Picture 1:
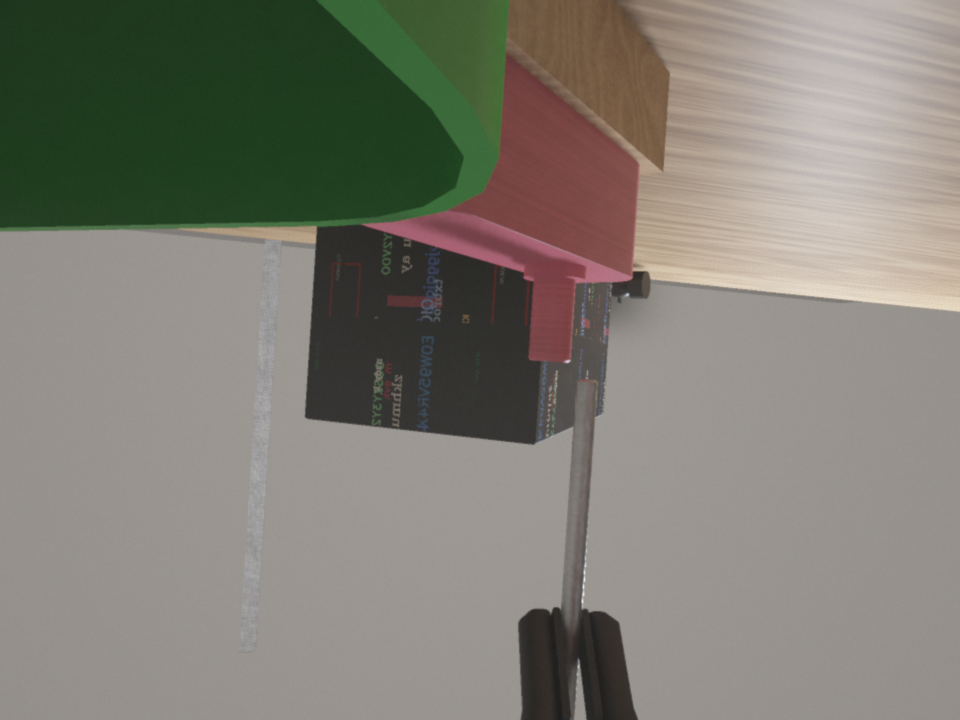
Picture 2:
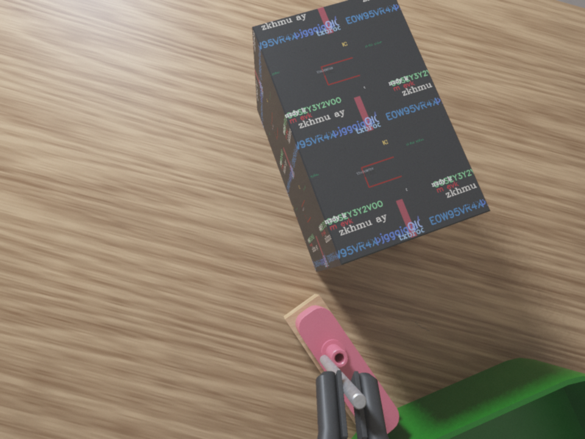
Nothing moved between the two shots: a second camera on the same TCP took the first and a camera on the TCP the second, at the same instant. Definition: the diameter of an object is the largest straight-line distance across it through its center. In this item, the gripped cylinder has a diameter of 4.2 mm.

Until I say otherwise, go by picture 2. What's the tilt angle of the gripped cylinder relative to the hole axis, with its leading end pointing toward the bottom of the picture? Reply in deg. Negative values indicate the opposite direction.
1
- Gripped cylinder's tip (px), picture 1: x=587, y=379
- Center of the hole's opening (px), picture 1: x=549, y=361
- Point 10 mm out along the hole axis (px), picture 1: x=546, y=411
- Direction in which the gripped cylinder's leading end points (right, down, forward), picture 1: [0.06, -1.00, -0.02]
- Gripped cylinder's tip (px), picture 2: x=324, y=359
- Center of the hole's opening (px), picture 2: x=339, y=358
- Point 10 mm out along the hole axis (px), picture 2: x=343, y=362
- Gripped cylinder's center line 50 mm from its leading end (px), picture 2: x=346, y=386
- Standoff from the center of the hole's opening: 3.2 mm
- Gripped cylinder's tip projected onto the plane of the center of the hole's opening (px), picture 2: x=323, y=358
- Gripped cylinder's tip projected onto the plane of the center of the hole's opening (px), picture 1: x=588, y=363
